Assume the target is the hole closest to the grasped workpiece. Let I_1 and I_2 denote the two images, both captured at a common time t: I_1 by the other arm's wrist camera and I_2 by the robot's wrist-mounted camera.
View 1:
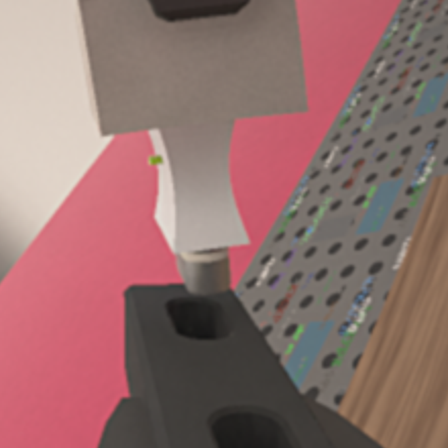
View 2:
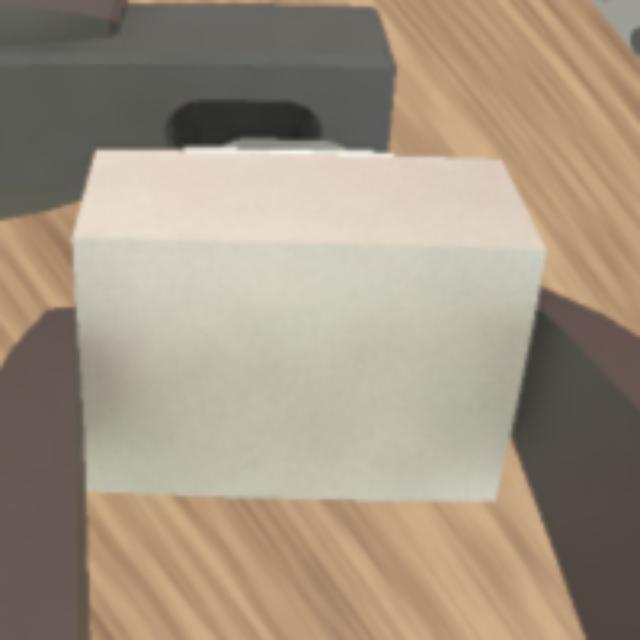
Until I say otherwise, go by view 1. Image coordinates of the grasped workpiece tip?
(203, 277)

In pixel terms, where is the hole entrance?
(198, 316)

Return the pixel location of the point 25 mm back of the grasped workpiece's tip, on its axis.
(192, 176)

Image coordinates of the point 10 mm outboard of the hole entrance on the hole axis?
(199, 276)

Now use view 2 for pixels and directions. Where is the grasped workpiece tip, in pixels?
(284, 166)

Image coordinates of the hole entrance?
(243, 133)

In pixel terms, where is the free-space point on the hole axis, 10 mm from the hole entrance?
(244, 161)

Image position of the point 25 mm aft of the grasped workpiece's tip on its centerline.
(290, 229)

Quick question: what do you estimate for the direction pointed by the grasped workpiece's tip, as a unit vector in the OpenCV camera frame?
[0.13, -0.51, 0.85]

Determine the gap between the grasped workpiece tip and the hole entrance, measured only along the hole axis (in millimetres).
7.3

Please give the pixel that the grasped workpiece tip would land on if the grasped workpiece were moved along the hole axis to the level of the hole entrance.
(282, 145)

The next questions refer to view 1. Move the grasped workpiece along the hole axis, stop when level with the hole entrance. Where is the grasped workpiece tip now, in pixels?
(202, 306)

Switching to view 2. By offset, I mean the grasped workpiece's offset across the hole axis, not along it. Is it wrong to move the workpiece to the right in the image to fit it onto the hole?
Yes

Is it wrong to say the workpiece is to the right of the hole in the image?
No

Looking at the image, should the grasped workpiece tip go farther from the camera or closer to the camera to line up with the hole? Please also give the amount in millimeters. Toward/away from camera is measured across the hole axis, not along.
3.0 mm closer

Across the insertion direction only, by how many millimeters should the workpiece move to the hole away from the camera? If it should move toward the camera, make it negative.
-3.0 mm

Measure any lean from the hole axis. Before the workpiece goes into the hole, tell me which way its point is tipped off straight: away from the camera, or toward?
Away

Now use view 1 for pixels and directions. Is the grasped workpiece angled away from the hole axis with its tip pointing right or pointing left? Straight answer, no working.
right

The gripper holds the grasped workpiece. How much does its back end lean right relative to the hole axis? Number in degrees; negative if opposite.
-7

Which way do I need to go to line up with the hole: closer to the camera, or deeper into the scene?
Closer to the camera.

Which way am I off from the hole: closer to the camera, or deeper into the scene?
Deeper into the scene.
